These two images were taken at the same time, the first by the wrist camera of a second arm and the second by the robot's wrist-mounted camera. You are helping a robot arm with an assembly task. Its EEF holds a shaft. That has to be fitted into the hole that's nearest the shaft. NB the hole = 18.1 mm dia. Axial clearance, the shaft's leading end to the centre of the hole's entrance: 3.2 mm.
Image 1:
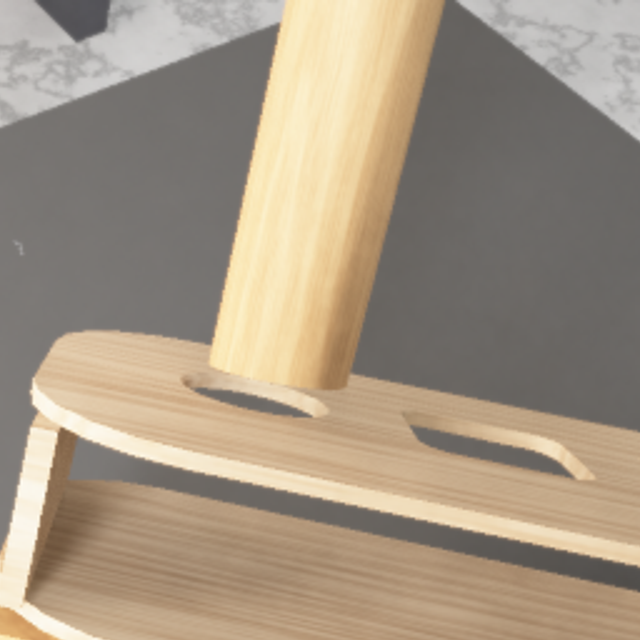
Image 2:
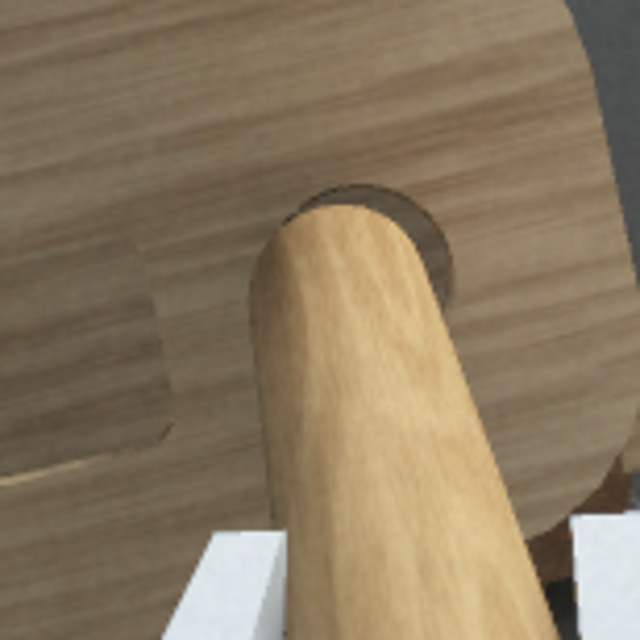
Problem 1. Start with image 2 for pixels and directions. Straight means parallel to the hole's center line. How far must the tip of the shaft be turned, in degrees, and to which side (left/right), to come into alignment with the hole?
2 degrees, right

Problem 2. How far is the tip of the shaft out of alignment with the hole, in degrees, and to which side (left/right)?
2 degrees, left

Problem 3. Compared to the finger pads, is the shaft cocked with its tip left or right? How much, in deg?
left, 9°

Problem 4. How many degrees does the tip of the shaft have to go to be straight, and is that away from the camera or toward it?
3°, away from the camera

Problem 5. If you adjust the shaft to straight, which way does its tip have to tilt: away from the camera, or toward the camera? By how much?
Away from the camera, 3 degrees
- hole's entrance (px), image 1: (254, 394)
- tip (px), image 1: (277, 374)
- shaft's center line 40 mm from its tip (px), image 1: (357, 31)
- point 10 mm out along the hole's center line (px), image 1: (275, 317)
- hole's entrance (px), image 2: (358, 283)
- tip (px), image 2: (337, 295)
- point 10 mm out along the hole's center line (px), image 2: (363, 316)
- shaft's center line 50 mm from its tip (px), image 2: (396, 546)
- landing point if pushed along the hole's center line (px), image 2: (336, 285)
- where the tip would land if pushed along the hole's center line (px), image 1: (270, 398)
